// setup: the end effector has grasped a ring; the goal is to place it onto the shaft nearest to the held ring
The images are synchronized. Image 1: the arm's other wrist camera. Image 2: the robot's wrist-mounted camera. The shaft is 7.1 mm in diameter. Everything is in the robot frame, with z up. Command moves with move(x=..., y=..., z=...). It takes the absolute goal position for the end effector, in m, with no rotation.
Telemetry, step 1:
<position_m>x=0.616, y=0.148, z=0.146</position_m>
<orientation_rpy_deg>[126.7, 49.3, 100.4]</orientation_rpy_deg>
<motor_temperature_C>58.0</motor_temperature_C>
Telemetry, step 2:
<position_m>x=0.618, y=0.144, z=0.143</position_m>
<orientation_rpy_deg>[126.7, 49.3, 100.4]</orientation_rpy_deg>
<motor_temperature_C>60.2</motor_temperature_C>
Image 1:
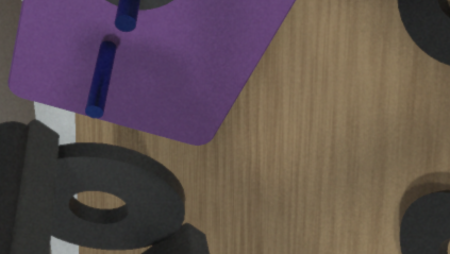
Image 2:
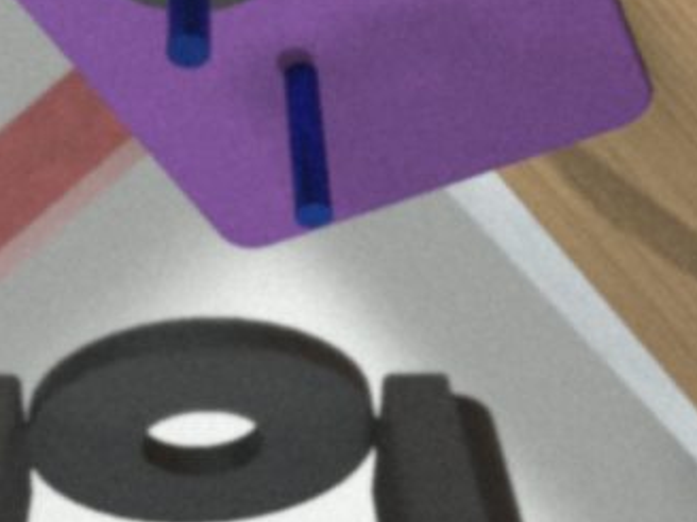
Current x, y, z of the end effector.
x=0.618, y=0.144, z=0.143
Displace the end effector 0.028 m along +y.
move(x=0.618, y=0.172, z=0.143)
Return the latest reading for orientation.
[126.7, 49.3, 100.4]
